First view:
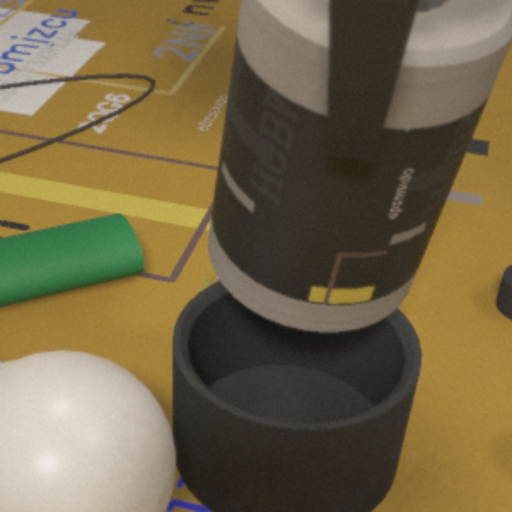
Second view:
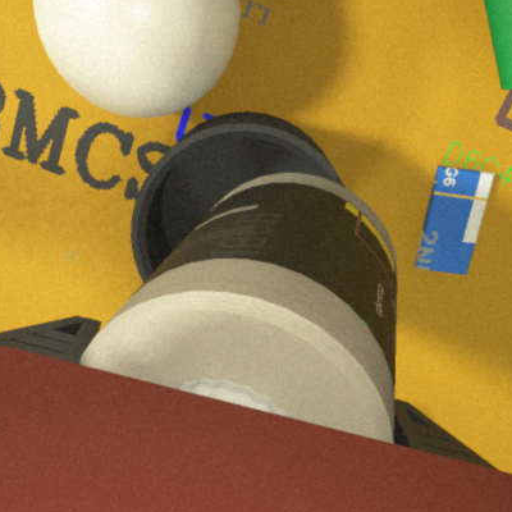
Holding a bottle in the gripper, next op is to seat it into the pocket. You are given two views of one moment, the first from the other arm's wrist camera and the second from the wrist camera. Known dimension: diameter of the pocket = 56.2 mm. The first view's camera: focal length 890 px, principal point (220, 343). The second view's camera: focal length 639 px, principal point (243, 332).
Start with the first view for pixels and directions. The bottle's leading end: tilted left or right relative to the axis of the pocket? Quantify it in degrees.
6.1 deg left

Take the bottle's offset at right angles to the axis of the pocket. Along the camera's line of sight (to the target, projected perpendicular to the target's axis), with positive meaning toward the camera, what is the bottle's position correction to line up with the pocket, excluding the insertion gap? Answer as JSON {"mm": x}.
{"mm": 14.3}

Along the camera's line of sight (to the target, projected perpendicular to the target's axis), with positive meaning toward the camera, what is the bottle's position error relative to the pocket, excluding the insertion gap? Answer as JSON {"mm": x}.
{"mm": -14.3}

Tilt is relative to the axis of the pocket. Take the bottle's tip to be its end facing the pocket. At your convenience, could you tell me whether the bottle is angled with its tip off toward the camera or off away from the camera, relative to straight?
Away

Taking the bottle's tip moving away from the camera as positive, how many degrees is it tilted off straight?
10.0°
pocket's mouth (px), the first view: (296, 340)
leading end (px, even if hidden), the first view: (309, 256)
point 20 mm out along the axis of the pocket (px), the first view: (303, 277)
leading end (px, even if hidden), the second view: (293, 272)
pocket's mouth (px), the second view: (242, 241)
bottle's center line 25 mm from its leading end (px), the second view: (277, 312)
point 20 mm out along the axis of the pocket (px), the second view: (240, 261)
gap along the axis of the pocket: 16.3 mm
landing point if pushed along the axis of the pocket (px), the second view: (290, 254)
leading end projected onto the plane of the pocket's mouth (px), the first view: (304, 306)

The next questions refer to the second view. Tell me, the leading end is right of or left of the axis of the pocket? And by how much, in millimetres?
13.6 mm right

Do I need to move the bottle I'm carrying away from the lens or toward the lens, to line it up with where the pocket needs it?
I need to move it toward the lens.

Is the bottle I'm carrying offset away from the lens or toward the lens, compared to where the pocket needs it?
It's offset away from the lens.
